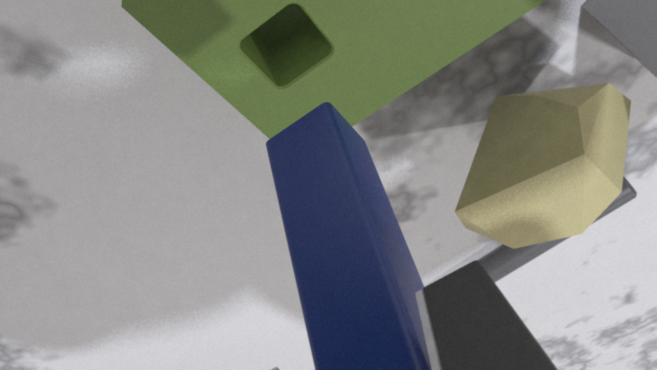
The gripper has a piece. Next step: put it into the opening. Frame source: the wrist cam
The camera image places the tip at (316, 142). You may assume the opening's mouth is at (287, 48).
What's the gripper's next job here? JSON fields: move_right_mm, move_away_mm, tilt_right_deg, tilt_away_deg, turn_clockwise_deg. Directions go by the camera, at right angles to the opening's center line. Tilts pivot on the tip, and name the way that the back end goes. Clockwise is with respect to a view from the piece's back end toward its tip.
{"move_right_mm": 0.0, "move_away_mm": -0.2, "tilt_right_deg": 0, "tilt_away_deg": 0, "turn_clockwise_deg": 0}
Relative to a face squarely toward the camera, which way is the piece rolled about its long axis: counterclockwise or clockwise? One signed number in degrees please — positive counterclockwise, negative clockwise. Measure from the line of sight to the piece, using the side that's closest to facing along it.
+21.2
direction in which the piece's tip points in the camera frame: [-0.22, -0.71, 0.67]
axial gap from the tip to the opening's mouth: 22.7 mm
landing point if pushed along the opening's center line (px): (287, 49)
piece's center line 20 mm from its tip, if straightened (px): (354, 264)
